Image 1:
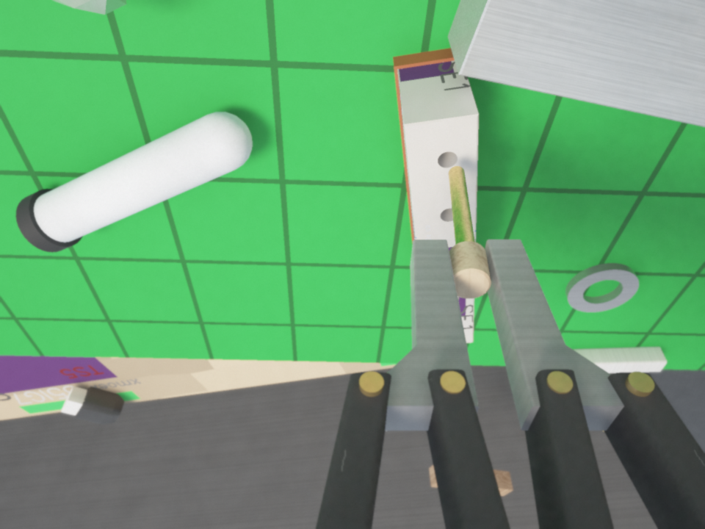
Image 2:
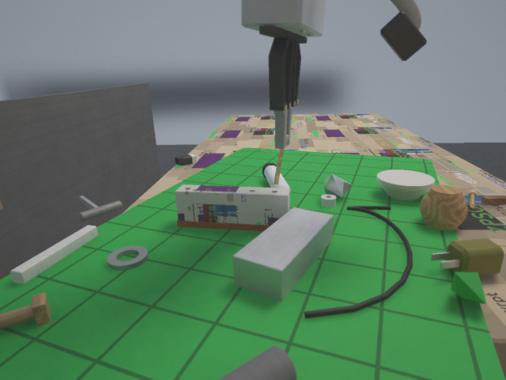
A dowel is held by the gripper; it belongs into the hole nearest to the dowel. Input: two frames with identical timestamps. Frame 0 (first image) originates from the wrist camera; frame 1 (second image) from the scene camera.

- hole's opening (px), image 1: (447, 159)
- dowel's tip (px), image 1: (456, 173)
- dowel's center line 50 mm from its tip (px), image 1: (469, 276)
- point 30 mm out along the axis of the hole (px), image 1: (460, 222)
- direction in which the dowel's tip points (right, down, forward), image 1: [0.09, -0.63, 0.77]
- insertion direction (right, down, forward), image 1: [0.00, -0.74, 0.67]
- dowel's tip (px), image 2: (275, 183)
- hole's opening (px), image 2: (274, 191)
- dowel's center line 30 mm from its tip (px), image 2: (280, 156)
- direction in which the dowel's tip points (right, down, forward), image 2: [-0.14, 0.94, 0.30]
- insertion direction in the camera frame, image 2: [0.02, 0.94, 0.35]
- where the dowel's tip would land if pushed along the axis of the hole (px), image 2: (276, 192)
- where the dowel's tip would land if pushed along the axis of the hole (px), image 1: (452, 155)

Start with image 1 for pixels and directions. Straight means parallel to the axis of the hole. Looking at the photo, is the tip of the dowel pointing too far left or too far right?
It's pointing too far right.

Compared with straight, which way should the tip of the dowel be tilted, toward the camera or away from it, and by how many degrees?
Toward the camera, 10°

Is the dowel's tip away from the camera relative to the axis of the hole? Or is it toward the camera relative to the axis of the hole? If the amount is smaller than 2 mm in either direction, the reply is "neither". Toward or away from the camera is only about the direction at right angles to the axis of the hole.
neither

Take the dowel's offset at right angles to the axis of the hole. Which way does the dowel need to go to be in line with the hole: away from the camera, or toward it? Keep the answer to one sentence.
It needs to go away from the camera.
